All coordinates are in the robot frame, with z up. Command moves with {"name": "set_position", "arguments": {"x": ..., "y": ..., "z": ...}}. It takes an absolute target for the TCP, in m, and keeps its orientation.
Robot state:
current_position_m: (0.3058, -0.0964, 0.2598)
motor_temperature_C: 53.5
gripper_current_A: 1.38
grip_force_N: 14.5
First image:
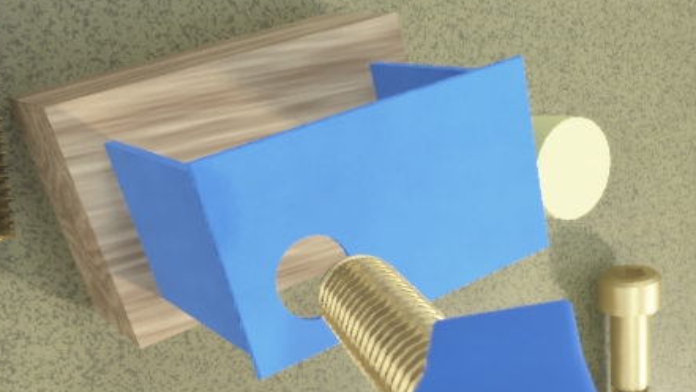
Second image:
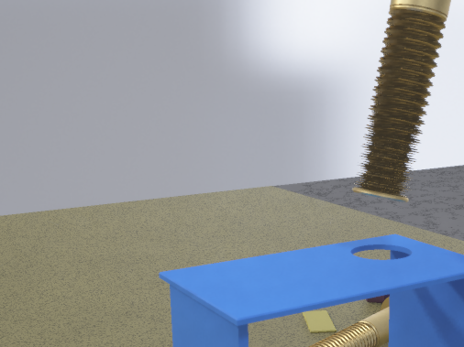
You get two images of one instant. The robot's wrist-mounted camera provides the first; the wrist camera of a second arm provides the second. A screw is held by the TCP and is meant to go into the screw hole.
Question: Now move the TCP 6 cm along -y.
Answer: {"name": "set_position", "arguments": {"x": 0.3058, "y": -0.1564, "z": 0.2598}}
